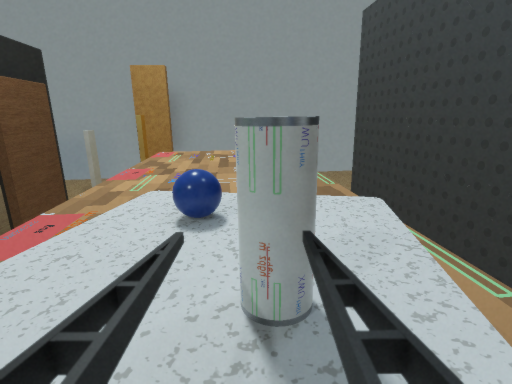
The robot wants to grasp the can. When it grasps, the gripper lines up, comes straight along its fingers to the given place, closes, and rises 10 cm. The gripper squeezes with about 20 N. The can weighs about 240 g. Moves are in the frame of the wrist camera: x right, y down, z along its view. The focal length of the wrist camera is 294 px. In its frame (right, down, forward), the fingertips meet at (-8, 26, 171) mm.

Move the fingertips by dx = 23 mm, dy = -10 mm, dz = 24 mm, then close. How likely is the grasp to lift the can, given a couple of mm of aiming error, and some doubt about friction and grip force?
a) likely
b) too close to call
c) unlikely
b
